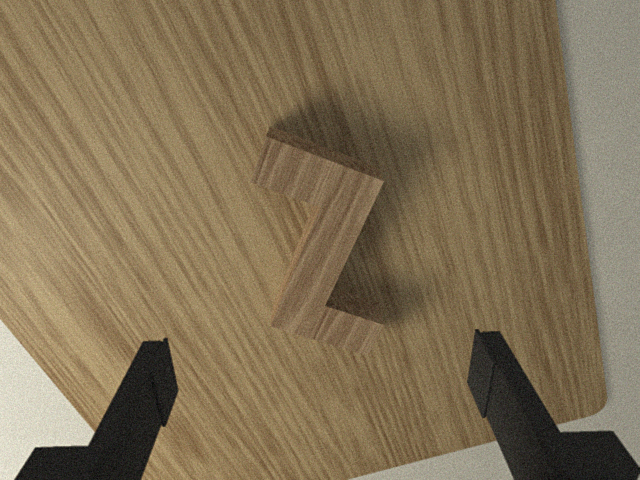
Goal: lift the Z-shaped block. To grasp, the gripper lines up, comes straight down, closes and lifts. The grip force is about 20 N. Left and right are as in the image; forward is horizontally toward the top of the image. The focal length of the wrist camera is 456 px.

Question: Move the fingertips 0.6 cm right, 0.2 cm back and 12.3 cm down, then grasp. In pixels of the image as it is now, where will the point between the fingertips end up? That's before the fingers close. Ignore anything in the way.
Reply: (328, 218)

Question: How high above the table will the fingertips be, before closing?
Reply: 1.3 cm

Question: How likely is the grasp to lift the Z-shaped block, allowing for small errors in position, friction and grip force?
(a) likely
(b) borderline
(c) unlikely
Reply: a

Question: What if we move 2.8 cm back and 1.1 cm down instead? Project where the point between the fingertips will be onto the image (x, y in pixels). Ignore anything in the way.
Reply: (321, 398)

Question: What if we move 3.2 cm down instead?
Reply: (320, 305)

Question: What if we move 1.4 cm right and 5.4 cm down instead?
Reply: (351, 277)

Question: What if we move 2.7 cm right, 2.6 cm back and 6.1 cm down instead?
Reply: (376, 316)
